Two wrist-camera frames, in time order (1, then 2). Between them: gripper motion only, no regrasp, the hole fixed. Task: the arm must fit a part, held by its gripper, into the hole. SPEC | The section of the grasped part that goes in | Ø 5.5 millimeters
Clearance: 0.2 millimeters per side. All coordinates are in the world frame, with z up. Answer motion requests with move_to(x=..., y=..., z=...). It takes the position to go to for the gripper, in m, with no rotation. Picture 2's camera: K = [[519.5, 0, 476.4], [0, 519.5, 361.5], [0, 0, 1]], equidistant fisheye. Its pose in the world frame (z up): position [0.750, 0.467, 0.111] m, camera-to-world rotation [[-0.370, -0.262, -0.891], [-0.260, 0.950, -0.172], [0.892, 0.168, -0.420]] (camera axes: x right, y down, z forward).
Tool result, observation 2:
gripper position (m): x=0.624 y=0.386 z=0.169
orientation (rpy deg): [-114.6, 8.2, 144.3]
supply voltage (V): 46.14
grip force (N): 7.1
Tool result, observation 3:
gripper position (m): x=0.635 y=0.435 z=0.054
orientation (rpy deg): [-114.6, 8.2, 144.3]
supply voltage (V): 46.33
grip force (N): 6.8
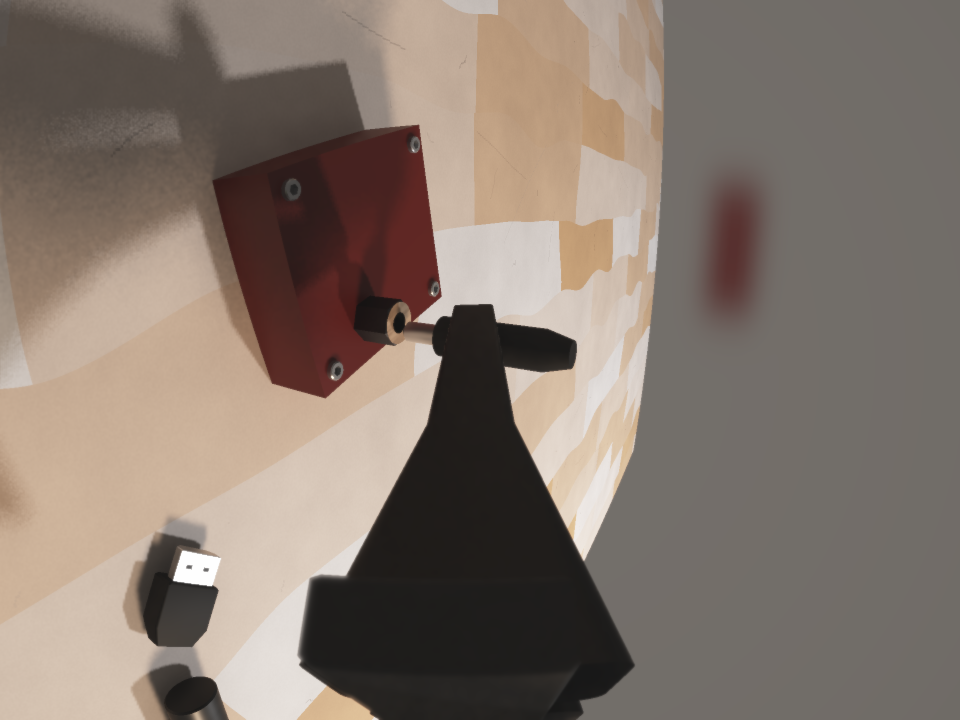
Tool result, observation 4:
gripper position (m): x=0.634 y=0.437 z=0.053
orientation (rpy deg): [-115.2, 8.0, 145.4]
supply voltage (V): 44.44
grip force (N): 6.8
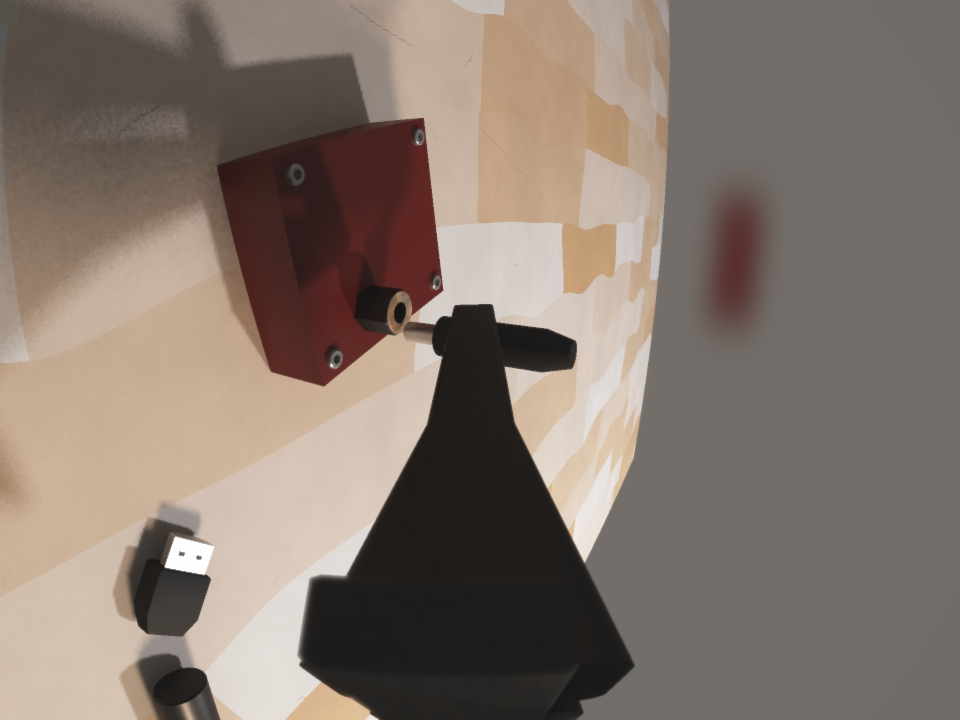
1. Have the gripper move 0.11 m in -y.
move_to(x=0.634, y=0.327, z=0.053)

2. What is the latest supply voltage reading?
44.44 V

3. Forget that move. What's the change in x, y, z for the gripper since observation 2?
x=0.010 y=0.051 z=-0.116
